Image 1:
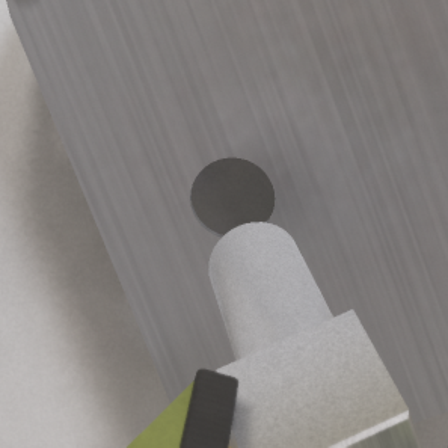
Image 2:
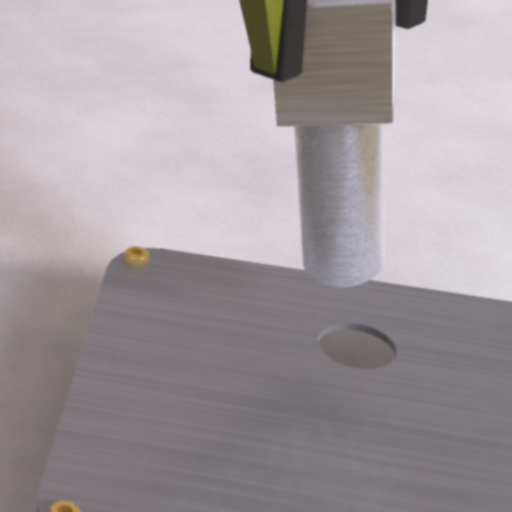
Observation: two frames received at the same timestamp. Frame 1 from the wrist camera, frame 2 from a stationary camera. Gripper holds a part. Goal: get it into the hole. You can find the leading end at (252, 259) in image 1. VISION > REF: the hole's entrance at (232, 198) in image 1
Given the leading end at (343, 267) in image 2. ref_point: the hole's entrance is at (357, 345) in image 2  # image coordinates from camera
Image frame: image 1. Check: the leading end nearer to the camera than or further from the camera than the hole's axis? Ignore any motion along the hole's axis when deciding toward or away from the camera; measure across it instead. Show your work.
Image 1: leading end at (252, 259), hole at (232, 198)
Image 2: leading end at (343, 267), hole at (357, 345)
Let g be the gap along the axis, d the offset away from image 1's camera, and s the offset to the right in image 1
s ≈ 5.8 mm
In image 1 it looks 8.5 mm out along the axis: 0.29 g + 0.96 d - 0.05 s = 8.5
In image 2 it looks 13.8 mm out along the axis: 0.82 g + 0.27 d - 0.5 s = 13.8
Solving: g = 19.3 mm, d = 3.3 mm
=> further

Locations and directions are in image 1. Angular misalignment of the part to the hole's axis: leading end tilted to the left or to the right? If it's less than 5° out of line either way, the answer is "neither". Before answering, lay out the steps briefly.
Leading end at (252, 259)
50 mm back along its center line: (326, 439)
If it were straight, that would be at (222, 401)
The difference has a component of 111.3 px to the right
At about 8.36 px/mm, that's 111.3 / 8.36 = 13.3 mm
Its tail end leans asin(13.3 / 50) = 15° that way, so its leading end points to the left
=> left

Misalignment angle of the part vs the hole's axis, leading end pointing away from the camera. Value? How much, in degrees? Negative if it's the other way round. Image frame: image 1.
-3

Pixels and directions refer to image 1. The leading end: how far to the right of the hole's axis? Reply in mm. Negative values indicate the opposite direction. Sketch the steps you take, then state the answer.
Leading end at (252, 259), hole at (232, 198)
Gap along the axis ≈ 19.2 mm
Pushed straight in, it lands at (259, 223)
Its miss has a component of 32.3 px to the right
Scale that way ≈ 5.56 px/mm
Offset = 32.3 / 5.56 = 5.8 mm
=> +5.8
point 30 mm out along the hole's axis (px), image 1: (215, 254)
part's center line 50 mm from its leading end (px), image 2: (335, 44)
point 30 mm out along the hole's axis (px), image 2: (387, 215)
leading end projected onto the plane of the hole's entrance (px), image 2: (325, 349)
